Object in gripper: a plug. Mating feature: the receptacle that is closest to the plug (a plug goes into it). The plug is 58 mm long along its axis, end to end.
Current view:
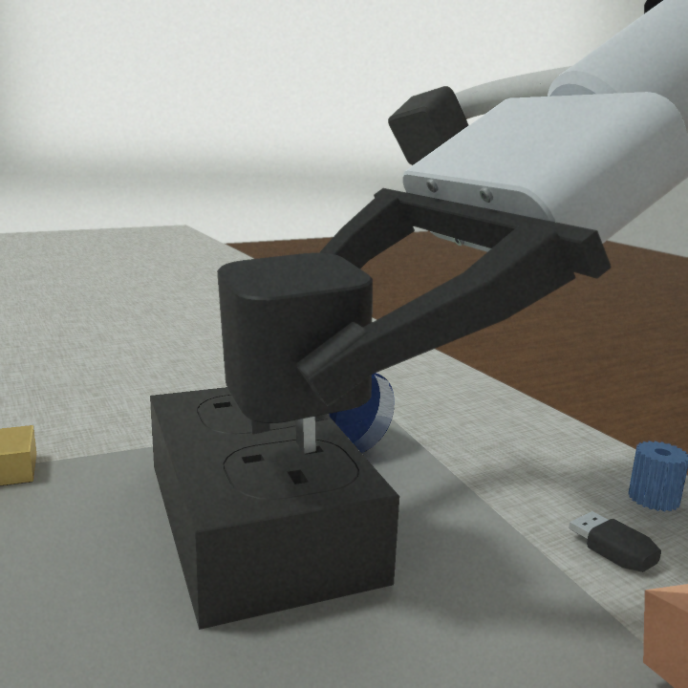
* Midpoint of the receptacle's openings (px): [291, 466]
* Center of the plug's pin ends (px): [298, 437]
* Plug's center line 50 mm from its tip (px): [294, 298]
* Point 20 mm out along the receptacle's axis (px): [291, 413]
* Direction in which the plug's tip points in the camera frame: [0.01, 0.93, 0.38]
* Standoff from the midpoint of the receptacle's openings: 11 mm
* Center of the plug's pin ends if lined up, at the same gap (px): [291, 438]
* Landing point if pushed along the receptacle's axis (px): [298, 464]
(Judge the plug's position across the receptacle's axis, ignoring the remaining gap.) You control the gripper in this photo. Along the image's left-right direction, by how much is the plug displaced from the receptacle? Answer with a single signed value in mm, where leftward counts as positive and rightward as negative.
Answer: -2 mm
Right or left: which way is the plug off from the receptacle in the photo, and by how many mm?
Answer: Right, 2 mm
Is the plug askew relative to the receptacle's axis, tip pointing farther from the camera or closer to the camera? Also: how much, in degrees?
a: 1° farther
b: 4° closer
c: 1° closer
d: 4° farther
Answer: d
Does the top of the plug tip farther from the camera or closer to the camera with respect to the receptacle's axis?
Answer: Closer
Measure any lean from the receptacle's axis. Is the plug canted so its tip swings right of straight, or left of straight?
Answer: Right
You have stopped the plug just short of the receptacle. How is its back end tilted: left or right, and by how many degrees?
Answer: Left, 2°
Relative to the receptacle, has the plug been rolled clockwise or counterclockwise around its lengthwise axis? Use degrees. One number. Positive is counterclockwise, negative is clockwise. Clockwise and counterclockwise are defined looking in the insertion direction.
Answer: 1
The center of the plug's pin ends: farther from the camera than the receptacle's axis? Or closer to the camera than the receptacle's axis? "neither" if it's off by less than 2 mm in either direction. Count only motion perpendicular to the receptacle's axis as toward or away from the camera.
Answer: neither
